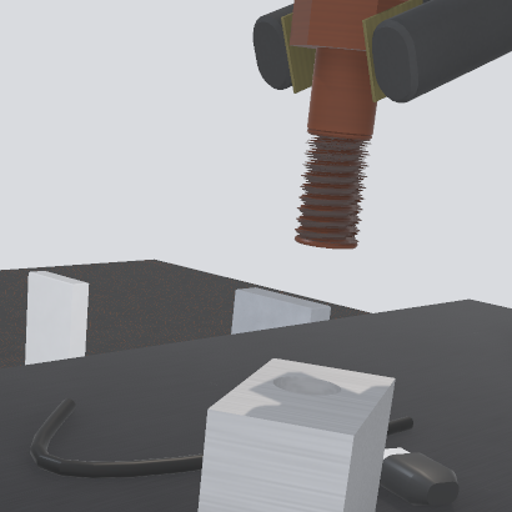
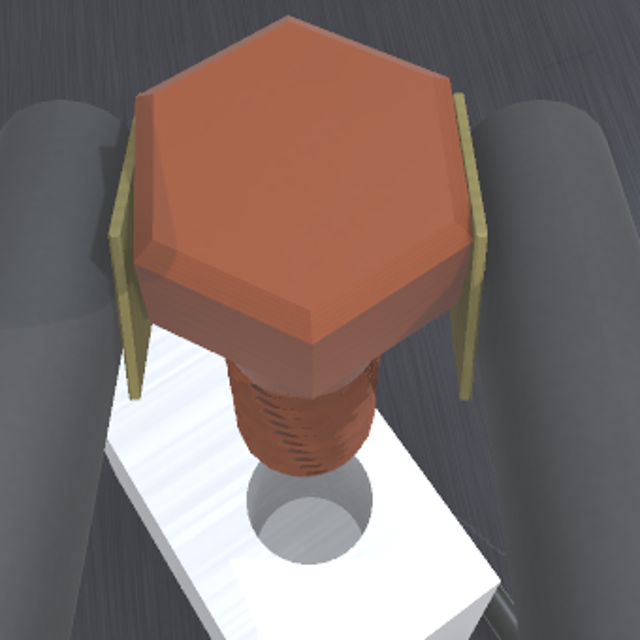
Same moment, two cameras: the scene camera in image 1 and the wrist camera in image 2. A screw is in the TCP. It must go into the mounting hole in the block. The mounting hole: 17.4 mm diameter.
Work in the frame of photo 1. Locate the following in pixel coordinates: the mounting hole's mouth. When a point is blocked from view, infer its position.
(307, 385)
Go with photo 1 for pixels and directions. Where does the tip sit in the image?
(325, 244)
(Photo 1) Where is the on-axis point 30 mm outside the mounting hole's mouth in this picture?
(322, 267)
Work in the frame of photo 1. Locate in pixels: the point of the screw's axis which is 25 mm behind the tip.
(339, 136)
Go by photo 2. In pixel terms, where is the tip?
(304, 410)
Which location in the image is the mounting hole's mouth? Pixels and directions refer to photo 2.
(309, 498)
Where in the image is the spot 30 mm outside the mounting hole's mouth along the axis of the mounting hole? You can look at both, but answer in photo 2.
(308, 427)
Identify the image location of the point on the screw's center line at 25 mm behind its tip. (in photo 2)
(302, 322)
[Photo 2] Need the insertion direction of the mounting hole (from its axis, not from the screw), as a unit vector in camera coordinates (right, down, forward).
[0.00, 0.56, 0.83]
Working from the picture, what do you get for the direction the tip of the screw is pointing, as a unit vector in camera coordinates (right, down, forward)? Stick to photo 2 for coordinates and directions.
[0.00, 0.55, 0.83]
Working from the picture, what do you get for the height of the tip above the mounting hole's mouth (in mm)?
35.6
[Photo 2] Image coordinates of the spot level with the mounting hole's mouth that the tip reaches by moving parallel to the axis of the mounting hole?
(307, 497)
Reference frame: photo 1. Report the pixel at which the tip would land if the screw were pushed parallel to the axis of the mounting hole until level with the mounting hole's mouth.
(307, 386)
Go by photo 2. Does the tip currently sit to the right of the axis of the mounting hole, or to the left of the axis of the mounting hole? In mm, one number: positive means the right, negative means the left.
-0.3
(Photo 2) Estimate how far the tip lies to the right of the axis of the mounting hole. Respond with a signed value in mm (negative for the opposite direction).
-0.3
